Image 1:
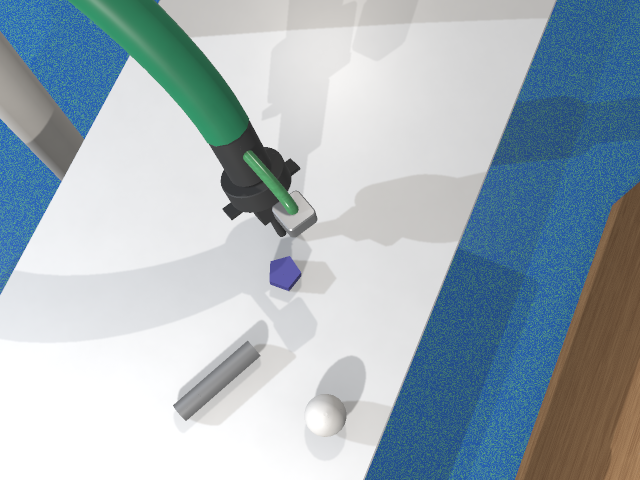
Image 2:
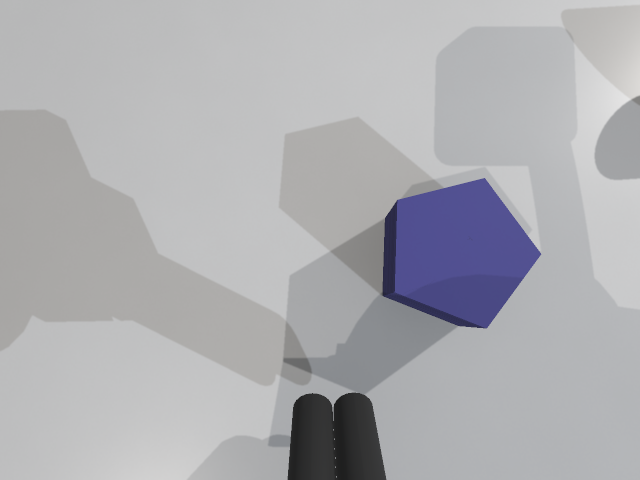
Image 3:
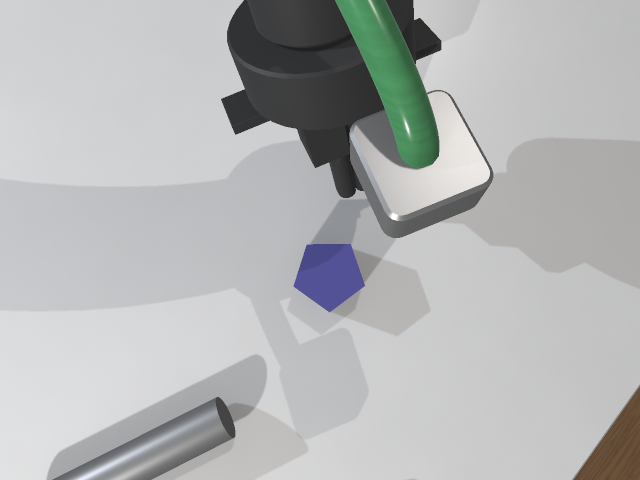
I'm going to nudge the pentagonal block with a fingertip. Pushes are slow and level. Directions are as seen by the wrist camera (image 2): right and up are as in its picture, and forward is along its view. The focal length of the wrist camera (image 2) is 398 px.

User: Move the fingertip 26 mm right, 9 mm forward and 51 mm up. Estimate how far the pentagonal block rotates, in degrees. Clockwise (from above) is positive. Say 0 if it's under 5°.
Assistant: 34
